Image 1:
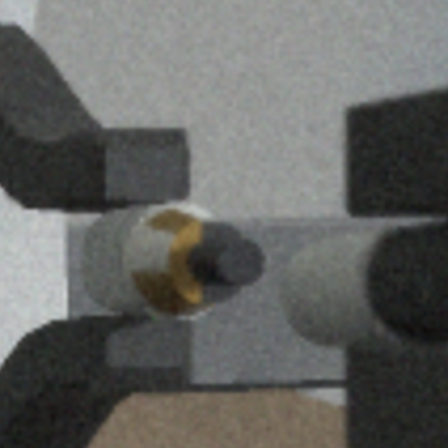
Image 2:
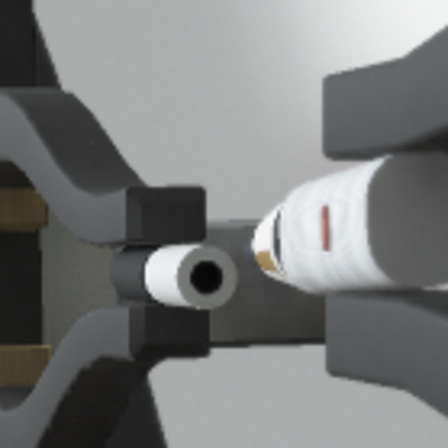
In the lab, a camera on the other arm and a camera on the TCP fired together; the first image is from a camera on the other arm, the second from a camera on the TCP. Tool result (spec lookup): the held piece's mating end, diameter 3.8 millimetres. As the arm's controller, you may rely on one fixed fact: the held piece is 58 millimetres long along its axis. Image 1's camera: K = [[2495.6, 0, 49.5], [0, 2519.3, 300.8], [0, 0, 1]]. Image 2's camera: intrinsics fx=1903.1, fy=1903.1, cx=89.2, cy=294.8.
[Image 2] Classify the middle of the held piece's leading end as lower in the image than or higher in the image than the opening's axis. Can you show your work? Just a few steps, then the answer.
Tip at (260, 251), opening at (206, 277)
Gap along the axis ≈ 23.7 mm
Pushed straight in, it lands at (197, 250)
Its miss has a component of 27.0 px toward the top of the picture
Scale that way ≈ 8.47 px/mm
Offset = 27.0 / 8.47 = 3.2 mm
Final answer: higher
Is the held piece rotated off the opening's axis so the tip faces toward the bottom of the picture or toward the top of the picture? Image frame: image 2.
down
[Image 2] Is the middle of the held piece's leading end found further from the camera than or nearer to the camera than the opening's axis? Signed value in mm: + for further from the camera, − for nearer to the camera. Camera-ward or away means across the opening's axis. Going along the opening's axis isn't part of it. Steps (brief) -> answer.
Tip at (260, 251), opening at (206, 277)
Gap along the axis ≈ 23.7 mm
Pushed straight in, it lands at (197, 250)
Its miss has a component of 10.9 px nearer to the camera
Scale that way ≈ 8.13 px/mm
Offset = 10.9 / 8.13 = 1.3 mm
Final answer: -1.3
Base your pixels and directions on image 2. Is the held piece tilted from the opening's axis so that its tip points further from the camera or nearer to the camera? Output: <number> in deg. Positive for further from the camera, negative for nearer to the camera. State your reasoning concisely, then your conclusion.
If it were straight, the held piece would be seen about 18° from end-on
It's seen about 12° from end-on
Its tail end leans 18 - 12 = 6° nearer to the camera, so its tip points further from the camera
Final answer: 6
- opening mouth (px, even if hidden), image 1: (331, 293)
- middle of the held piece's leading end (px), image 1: (242, 262)
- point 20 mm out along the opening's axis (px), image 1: (243, 302)
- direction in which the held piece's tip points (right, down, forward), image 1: [0.13, 0.02, -0.99]
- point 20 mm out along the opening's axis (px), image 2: (260, 281)
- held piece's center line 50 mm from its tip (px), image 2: (392, 224)
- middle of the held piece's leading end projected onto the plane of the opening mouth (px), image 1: (346, 245)
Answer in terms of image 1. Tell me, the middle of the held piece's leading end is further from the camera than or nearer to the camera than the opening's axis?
further
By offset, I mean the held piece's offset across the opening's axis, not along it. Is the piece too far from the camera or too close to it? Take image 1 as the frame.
Too far from the camera, by 1.5 mm.
